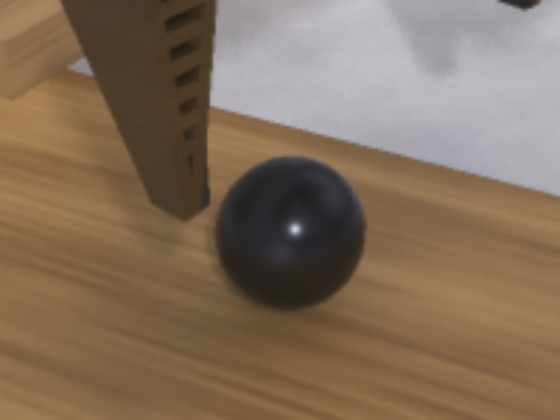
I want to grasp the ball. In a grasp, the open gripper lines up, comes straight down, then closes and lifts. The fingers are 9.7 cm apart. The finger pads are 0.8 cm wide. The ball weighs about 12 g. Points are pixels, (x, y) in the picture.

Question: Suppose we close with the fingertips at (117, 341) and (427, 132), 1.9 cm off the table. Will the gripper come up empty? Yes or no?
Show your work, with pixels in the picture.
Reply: Way in: clear.
The fingers overlap it by 1.5 cm from their tips.
Width at the pads: 3.2 cm
Once gripped, the pads press on it about 10° from head-on.
Weight: about 12 g
Center of mass: (290, 232), 0.0 cm horizontally from the middle of where it's gripped
The pads can hold that.
Answer: No
